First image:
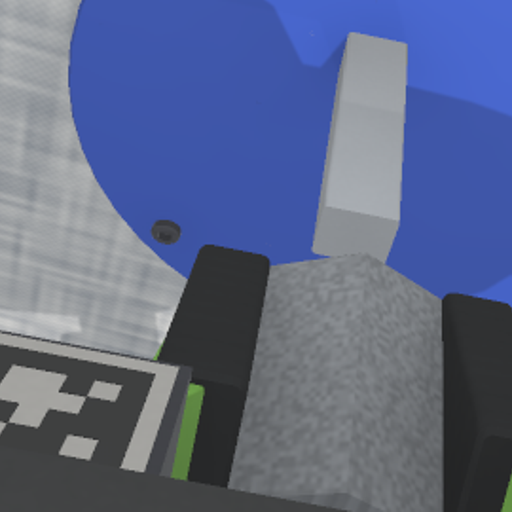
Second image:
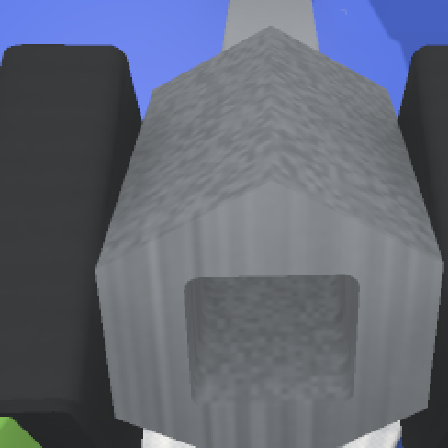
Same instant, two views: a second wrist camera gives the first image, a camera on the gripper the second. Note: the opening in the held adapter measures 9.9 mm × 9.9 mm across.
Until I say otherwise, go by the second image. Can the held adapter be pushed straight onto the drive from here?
Yes. It's lined up and straight, so slide it straight on.

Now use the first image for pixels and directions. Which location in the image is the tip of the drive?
(354,237)

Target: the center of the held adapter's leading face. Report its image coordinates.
(347,309)

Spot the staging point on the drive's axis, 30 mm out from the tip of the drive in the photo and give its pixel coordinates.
(328,490)

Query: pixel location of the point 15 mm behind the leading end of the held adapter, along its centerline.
(333,440)

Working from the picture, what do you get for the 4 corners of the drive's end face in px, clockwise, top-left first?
(323,205), (400,221), (383,267), (311,252)

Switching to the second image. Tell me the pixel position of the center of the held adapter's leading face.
(271,147)

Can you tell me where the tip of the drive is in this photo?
(271,97)

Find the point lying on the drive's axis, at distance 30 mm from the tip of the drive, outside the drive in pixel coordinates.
(272,293)

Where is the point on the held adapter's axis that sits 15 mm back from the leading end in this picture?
(272,249)

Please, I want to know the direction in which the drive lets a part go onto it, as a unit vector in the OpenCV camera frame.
[-0.07, -0.46, 0.89]

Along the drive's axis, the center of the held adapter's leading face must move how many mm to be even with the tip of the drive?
10.2 mm

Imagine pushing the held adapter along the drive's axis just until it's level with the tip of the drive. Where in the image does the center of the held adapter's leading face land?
(271,97)

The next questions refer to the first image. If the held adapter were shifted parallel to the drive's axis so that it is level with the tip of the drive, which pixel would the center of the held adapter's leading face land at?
(354,237)
